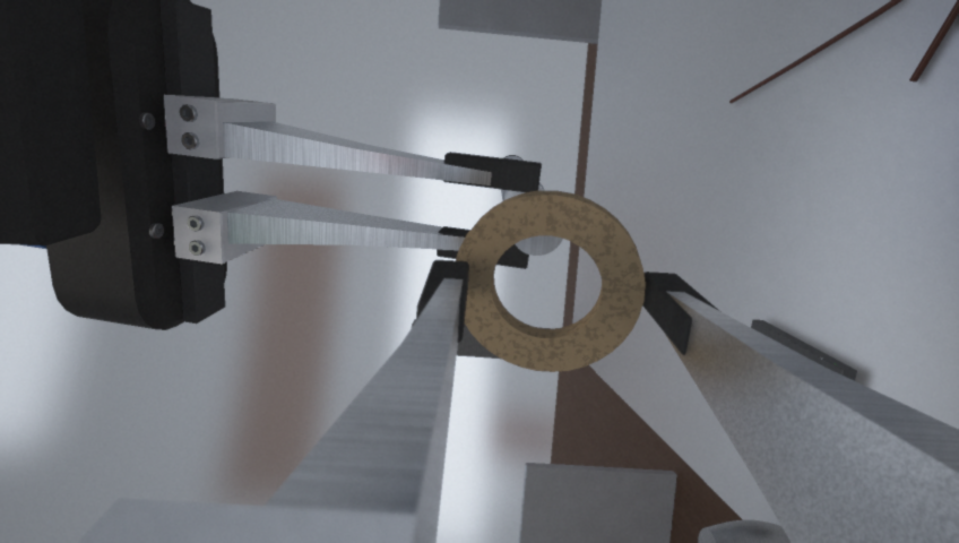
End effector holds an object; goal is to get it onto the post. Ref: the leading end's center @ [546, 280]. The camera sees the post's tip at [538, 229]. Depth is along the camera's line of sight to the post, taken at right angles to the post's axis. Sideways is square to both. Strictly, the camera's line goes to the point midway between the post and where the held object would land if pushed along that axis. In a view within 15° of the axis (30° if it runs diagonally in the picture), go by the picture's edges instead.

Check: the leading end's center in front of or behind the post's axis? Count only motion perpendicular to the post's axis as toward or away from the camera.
behind
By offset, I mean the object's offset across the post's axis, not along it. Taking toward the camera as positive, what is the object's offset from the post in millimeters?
-8.7 mm
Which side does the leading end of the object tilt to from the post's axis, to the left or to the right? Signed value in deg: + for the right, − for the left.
10.7
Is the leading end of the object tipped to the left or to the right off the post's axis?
right
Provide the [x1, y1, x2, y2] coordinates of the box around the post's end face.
[510, 202, 565, 255]
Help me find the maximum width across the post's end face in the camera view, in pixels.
55
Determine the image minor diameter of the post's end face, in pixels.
52
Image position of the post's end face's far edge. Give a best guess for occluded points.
[547, 253]
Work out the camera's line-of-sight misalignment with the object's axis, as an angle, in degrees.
21.8
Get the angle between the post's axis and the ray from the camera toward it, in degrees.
13.9
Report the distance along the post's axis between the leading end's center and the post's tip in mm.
Unclear from nearly end-on: roughly 13 to 29 mm. A side view would help.
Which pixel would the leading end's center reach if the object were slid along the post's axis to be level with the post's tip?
[539, 260]
